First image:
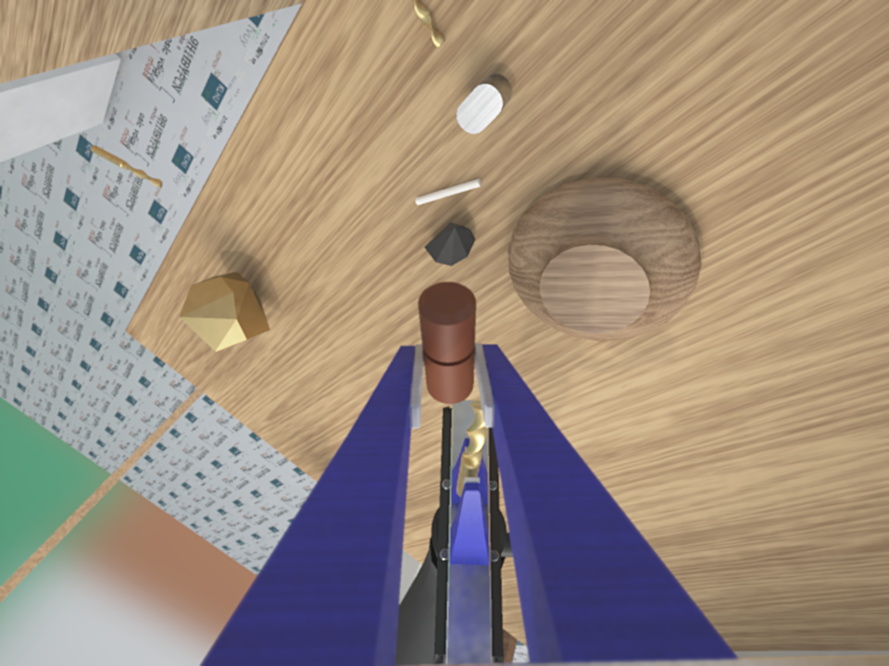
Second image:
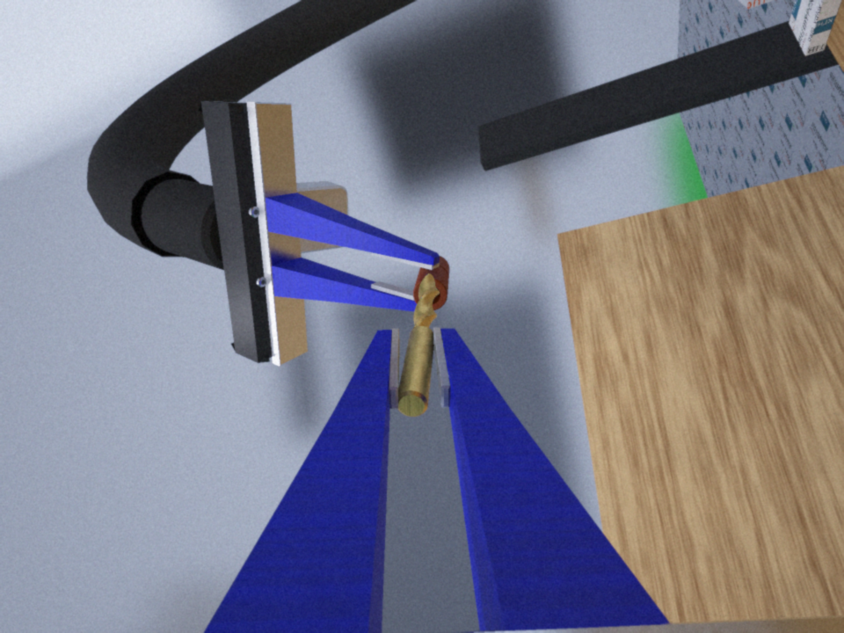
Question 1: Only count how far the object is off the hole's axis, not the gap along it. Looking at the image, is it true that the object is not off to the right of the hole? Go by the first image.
No
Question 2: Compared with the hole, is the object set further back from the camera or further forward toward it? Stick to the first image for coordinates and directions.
Further back
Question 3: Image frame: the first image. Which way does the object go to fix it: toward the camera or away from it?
Toward the camera, 1.0 mm.
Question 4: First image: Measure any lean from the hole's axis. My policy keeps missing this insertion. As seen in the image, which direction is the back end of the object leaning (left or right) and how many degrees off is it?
Left, 4 degrees
